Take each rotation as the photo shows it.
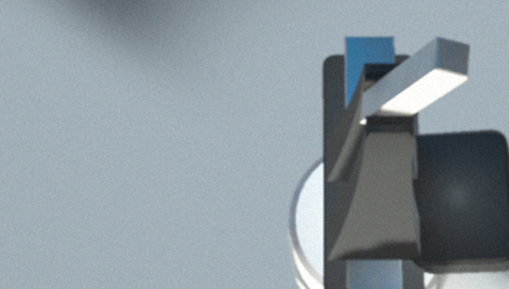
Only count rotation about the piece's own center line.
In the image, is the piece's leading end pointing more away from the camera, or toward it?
Toward
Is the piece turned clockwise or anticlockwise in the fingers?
Clockwise
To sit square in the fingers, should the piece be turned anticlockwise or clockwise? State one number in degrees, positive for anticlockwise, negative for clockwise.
7
